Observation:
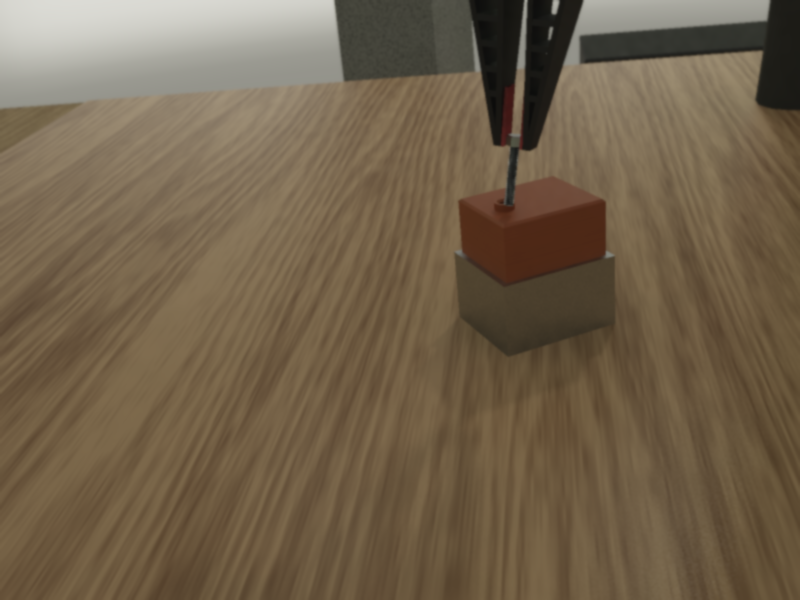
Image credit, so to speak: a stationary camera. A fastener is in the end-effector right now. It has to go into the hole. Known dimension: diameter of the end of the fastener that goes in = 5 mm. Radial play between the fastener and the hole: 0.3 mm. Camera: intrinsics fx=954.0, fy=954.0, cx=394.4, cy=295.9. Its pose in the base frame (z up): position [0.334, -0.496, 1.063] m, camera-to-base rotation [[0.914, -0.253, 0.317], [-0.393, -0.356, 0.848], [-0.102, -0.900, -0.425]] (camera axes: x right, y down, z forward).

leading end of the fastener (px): (508, 205)
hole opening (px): (504, 201)
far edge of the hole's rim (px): (504, 199)
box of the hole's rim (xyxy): [498, 199, 509, 203]
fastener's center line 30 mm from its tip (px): (515, 144)
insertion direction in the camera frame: [0.10, 0.90, 0.42]
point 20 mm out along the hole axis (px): (502, 162)
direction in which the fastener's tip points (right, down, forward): [-0.06, 0.94, 0.34]

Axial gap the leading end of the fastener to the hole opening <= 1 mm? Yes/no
yes
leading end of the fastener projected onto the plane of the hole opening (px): (508, 205)

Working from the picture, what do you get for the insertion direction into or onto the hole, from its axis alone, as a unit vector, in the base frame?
[0.00, 0.00, -1.00]

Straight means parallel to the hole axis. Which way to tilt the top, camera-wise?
Toward the camera.

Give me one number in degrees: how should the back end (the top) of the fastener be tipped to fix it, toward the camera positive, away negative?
+6°

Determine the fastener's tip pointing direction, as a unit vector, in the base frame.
[-0.18, -0.02, -0.98]

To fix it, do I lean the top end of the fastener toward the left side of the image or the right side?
Left side

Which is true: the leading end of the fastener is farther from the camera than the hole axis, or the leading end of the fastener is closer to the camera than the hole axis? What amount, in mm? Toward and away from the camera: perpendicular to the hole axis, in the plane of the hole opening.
closer, 7.1 mm

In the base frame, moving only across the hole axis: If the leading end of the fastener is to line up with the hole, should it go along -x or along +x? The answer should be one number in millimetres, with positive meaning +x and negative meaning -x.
1.5

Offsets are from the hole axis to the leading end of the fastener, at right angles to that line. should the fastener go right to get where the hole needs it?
no

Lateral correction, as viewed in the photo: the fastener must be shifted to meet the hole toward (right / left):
Left
